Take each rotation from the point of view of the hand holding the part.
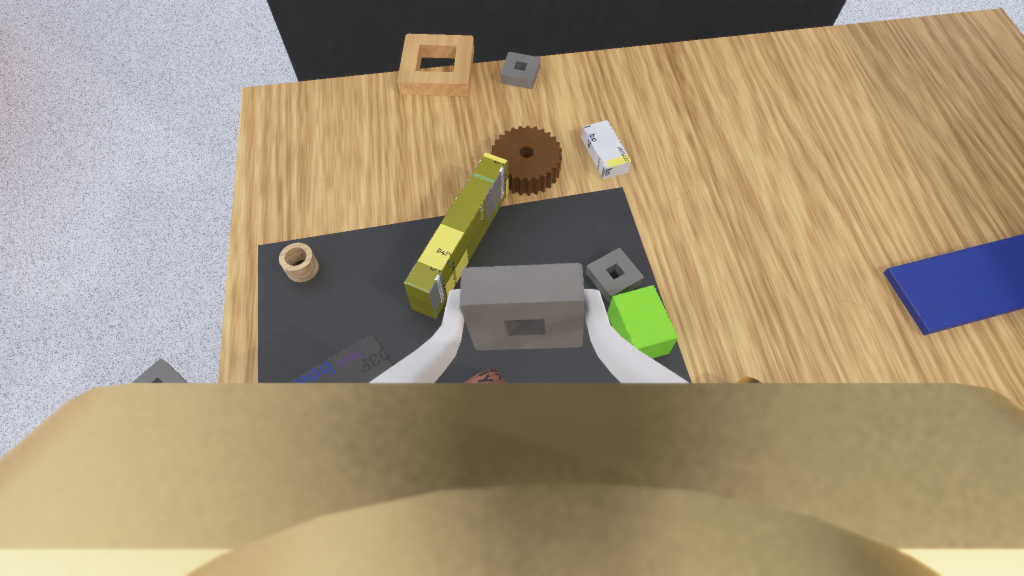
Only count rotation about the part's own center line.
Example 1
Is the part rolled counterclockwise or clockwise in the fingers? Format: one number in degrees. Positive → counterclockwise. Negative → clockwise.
5
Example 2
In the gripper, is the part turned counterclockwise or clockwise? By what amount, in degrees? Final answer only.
Counterclockwise, 5°
